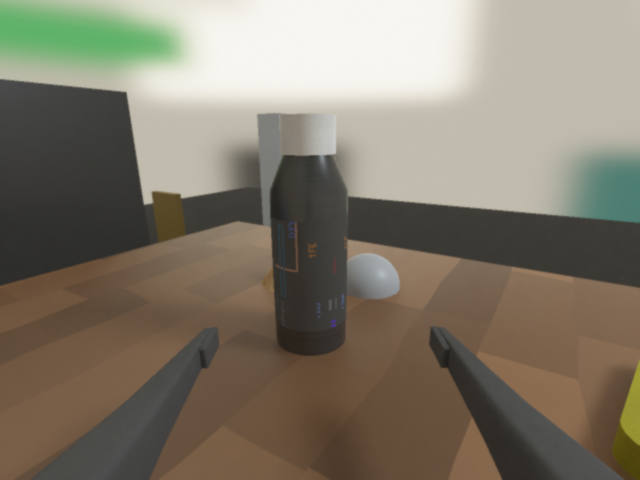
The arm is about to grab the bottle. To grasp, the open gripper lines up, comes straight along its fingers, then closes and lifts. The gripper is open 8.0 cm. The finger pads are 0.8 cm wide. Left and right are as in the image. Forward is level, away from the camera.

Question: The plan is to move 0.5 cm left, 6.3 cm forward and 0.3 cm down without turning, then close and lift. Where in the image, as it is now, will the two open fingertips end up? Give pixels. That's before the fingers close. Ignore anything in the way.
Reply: (241, 278) and (384, 277)

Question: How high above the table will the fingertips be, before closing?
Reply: 3.9 cm

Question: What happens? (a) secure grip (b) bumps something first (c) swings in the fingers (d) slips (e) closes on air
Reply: a

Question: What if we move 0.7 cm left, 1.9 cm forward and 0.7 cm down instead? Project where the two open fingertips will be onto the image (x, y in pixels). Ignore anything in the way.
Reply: (217, 326) and (399, 325)

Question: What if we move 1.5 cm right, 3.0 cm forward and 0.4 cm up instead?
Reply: (267, 293) and (441, 292)
